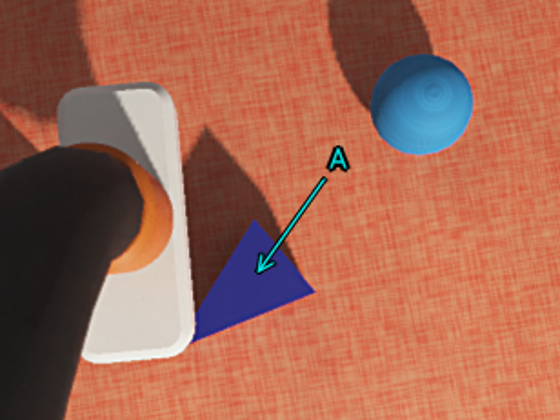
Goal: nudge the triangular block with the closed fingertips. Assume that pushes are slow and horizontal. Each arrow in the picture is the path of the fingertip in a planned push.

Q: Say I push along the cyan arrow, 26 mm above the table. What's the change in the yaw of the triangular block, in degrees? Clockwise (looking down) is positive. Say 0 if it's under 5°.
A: 0
